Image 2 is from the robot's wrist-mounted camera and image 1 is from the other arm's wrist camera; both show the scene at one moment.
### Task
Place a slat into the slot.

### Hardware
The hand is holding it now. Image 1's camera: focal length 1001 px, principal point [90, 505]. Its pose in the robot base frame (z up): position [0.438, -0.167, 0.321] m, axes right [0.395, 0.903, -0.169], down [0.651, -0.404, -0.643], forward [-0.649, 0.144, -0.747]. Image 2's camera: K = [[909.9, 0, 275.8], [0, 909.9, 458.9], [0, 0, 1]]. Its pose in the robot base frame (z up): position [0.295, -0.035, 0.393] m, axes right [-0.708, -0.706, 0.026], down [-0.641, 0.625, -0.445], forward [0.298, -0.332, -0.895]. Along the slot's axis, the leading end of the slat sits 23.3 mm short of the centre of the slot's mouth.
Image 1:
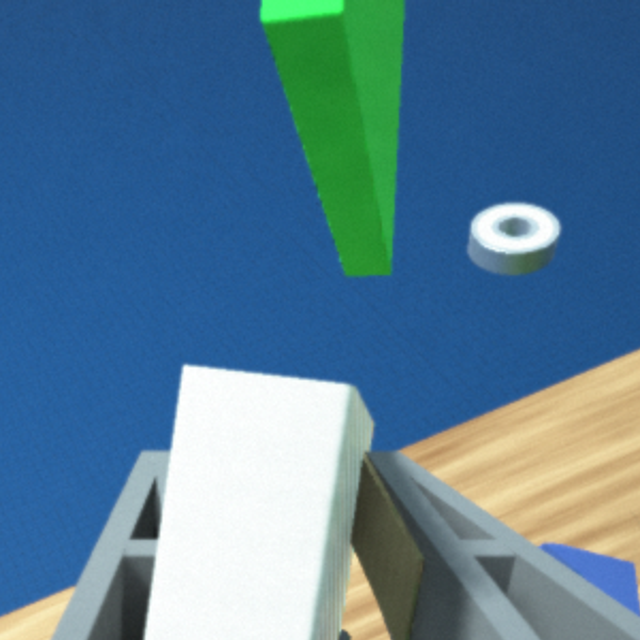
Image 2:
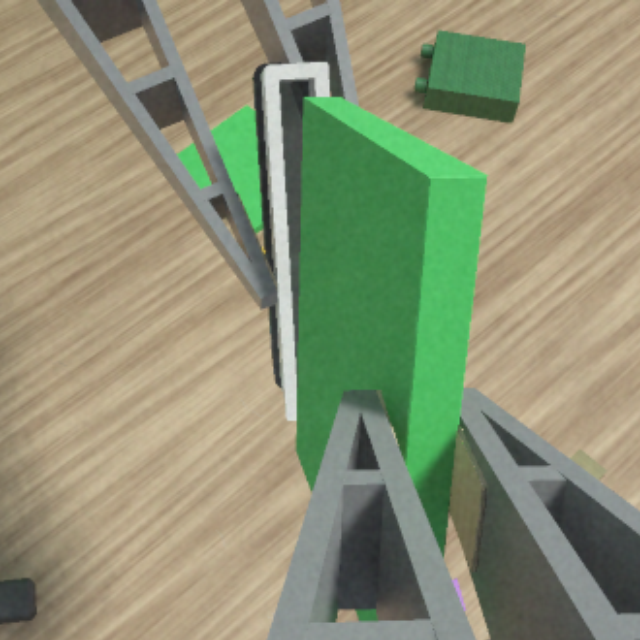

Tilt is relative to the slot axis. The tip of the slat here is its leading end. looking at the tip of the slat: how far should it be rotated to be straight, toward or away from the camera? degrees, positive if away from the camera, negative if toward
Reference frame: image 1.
+7.4°
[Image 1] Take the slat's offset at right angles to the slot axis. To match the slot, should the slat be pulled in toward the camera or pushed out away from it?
Pulled in
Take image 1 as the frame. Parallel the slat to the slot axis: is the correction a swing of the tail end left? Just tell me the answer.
no
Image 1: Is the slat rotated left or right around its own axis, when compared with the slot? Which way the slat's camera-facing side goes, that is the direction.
left
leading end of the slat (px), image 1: [344, 184]
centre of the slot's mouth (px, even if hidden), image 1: [307, 404]
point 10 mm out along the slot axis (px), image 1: [322, 307]
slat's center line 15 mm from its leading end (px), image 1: [351, 46]
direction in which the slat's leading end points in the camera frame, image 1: [-0.07, 1.00, -0.06]
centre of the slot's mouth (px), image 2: [306, 254]
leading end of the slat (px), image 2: [315, 289]
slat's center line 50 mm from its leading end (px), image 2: [386, 401]
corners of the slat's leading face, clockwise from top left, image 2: [303, 96], [339, 96], [325, 448], [295, 450]
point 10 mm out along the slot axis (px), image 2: [309, 261]
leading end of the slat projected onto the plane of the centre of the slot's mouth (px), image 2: [306, 267]
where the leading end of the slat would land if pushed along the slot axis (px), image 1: [310, 405]
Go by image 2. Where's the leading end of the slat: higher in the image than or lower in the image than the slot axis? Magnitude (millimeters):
lower, 2.8 mm
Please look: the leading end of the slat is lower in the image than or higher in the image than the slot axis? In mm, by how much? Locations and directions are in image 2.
lower, 2.8 mm
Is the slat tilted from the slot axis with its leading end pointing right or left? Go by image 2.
left
